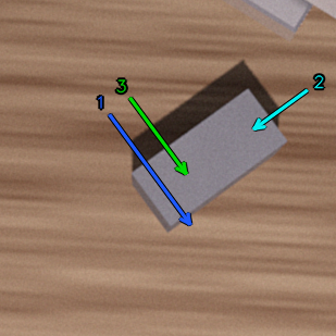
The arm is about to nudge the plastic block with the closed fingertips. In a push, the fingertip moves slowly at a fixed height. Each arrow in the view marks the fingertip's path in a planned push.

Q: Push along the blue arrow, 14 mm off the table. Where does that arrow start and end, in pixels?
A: From [110, 115] to [189, 223]

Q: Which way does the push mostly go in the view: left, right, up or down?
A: down

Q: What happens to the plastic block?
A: It slides, and turns counterclockwise by about 65° (seen from above).
